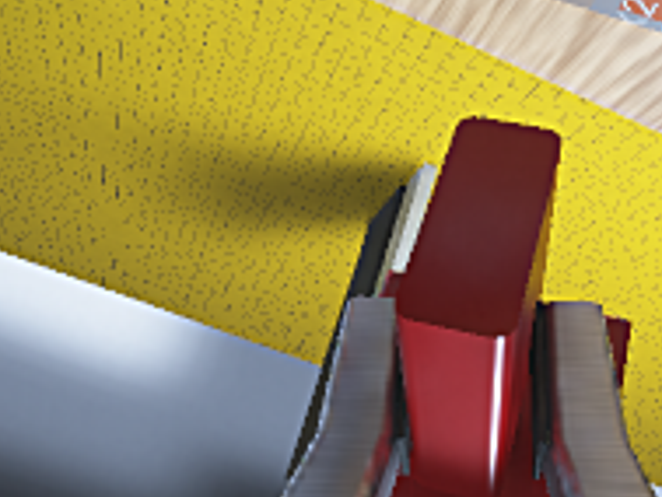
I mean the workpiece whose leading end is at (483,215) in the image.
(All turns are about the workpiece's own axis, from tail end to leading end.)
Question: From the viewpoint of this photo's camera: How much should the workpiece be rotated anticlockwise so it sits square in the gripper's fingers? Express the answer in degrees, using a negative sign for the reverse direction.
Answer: 13

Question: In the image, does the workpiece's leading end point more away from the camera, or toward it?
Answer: toward

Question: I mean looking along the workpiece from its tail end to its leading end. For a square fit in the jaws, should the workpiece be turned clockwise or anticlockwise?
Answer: clockwise

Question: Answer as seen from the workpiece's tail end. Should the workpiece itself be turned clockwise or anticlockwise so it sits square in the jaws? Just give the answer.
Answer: clockwise

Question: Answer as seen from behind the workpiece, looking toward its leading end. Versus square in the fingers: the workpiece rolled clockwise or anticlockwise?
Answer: anticlockwise
